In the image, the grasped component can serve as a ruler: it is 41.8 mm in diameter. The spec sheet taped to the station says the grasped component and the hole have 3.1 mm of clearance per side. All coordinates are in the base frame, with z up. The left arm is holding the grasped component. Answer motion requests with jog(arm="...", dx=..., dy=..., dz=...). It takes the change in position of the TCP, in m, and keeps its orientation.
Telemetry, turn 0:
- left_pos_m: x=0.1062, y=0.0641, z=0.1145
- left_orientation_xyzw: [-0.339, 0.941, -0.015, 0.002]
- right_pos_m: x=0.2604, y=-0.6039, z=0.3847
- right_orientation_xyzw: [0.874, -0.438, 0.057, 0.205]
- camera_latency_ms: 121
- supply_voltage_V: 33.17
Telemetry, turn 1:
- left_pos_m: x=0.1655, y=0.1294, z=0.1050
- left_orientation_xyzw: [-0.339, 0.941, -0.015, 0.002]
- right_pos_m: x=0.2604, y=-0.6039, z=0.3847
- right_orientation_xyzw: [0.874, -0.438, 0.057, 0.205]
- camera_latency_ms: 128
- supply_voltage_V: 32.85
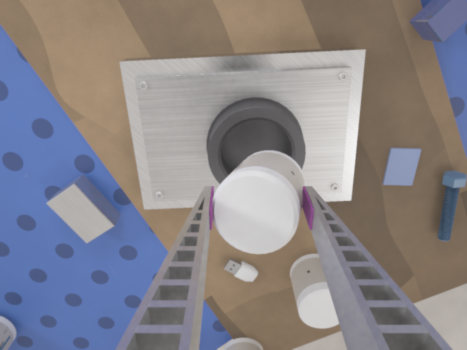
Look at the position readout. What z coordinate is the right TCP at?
0.3847

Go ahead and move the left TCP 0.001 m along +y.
jog(arm="left", dx=0.0000, dy=0.0010, dz=0.0000)
